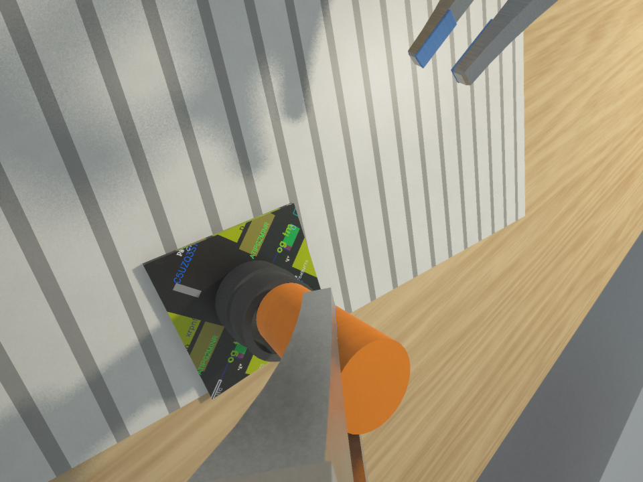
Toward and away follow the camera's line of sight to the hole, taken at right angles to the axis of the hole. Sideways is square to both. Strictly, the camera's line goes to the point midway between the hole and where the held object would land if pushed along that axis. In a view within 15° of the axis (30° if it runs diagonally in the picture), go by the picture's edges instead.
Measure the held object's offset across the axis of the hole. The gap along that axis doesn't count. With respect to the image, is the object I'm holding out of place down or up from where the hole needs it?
up

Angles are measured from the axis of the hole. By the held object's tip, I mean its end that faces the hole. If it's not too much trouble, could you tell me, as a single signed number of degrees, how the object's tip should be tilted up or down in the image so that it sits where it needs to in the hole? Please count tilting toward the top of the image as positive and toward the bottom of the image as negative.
-2°

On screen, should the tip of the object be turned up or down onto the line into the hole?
down

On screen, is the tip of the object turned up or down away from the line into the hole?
up

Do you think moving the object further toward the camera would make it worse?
Yes

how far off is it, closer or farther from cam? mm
closer, 4.6 mm

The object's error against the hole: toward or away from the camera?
Toward
